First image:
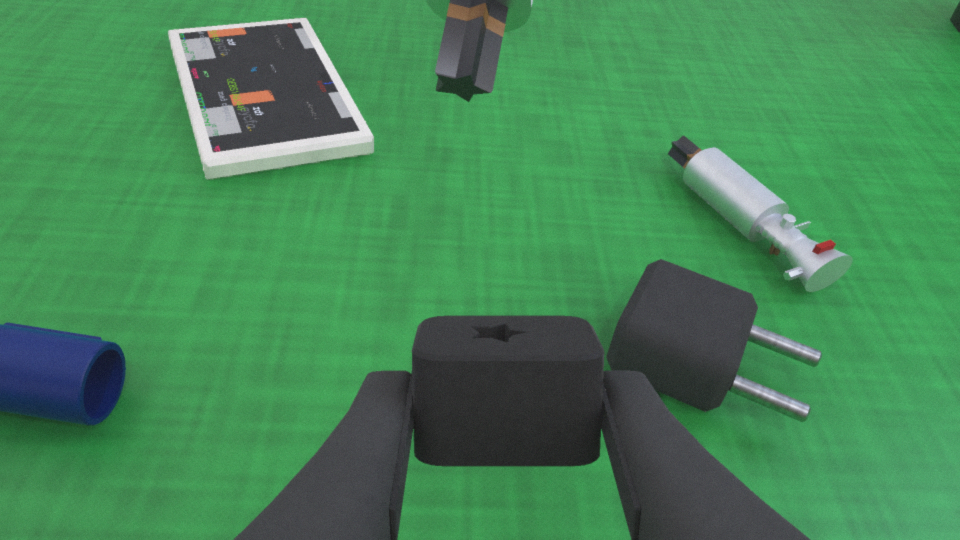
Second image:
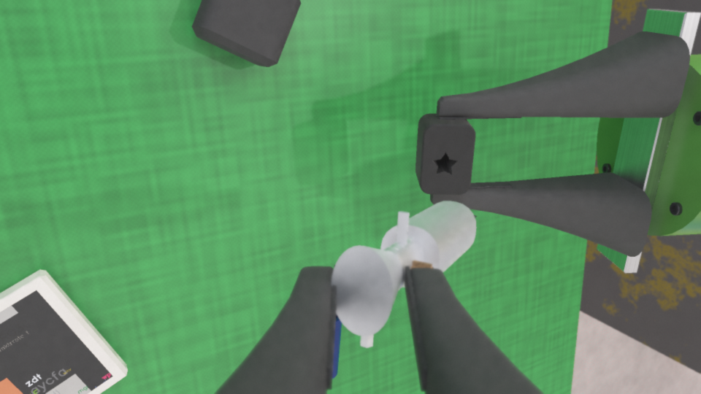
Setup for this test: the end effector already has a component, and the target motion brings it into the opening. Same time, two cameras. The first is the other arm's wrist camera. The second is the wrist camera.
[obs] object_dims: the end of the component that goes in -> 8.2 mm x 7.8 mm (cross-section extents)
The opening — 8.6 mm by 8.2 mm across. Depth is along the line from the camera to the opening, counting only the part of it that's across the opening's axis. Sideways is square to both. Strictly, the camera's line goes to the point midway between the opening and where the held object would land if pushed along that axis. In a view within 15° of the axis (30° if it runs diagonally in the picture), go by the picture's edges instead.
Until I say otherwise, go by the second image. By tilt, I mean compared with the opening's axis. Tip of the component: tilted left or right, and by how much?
Right by 19°
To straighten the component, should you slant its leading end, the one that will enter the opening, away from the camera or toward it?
toward
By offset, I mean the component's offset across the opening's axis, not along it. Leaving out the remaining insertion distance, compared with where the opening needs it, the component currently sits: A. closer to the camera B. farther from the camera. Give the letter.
B
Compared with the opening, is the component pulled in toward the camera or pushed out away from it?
Pushed out
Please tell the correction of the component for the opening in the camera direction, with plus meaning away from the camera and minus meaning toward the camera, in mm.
-5 mm
